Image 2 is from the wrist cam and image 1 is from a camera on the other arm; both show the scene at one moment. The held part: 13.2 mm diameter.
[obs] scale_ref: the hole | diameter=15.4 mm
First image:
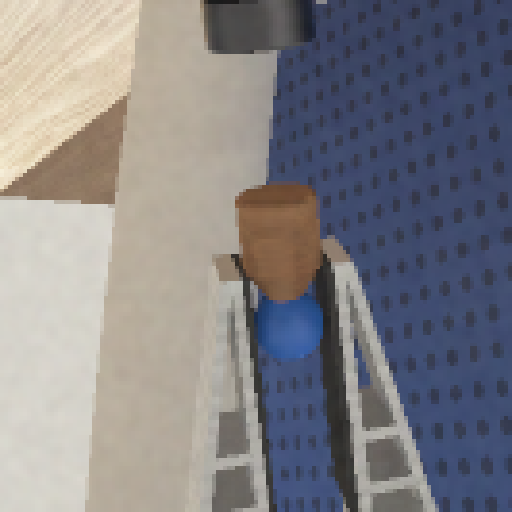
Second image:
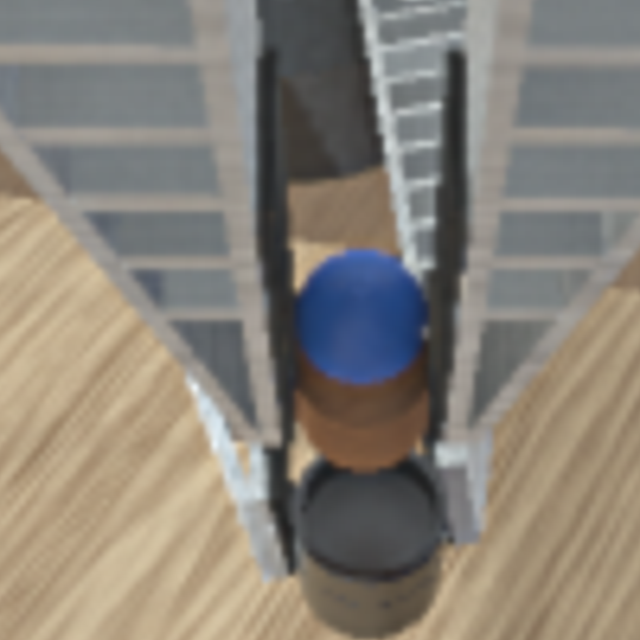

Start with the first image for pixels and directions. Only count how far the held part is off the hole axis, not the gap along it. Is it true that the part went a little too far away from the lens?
No
